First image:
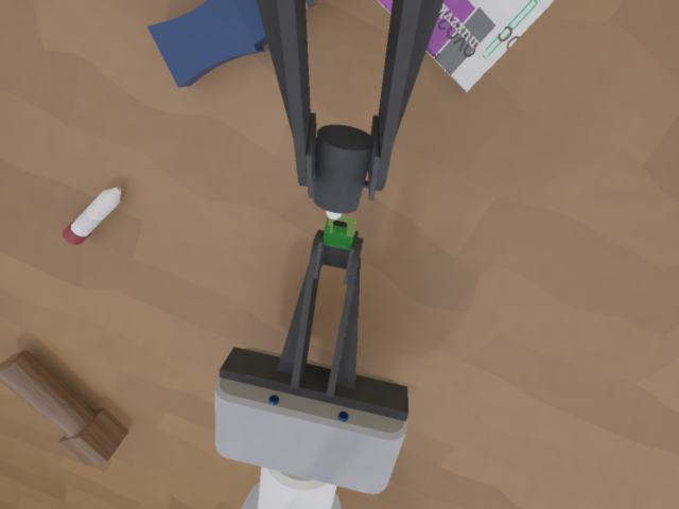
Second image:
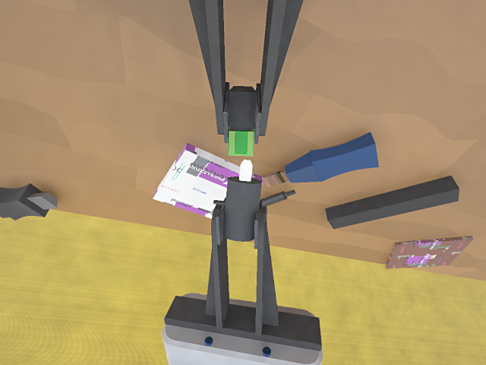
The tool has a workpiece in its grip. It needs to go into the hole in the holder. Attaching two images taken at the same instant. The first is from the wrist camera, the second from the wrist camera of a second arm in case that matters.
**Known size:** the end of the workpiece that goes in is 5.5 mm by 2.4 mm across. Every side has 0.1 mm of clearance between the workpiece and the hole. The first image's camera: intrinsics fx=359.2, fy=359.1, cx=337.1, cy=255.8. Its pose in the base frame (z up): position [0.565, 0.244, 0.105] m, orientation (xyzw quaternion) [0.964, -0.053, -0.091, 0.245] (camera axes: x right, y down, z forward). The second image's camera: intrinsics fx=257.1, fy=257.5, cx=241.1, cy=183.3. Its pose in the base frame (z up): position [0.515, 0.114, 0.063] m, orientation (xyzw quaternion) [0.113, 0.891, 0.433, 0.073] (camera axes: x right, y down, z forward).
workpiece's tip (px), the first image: (333, 217)

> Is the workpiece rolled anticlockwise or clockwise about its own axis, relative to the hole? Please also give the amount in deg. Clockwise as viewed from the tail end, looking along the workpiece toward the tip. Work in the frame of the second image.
2° anticlockwise

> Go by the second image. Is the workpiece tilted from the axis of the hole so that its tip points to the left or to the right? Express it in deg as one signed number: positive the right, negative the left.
4

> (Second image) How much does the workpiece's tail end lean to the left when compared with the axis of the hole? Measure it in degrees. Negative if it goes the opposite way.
4
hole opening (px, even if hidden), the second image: (240, 153)
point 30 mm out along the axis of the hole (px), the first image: (345, 164)
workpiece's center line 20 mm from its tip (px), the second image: (242, 200)
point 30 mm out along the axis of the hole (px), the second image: (239, 211)
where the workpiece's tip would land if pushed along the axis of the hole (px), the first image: (332, 222)
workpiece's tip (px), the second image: (247, 159)
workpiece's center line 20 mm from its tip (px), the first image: (338, 183)
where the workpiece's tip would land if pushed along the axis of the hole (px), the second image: (247, 153)

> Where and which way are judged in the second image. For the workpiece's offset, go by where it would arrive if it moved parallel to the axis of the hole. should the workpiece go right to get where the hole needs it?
no

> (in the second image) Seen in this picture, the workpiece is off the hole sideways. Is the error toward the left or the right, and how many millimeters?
Toward the right, 2.9 mm
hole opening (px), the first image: (340, 223)

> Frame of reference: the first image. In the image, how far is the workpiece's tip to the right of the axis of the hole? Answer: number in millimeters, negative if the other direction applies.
-2.9

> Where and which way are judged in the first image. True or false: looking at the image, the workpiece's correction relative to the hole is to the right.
True
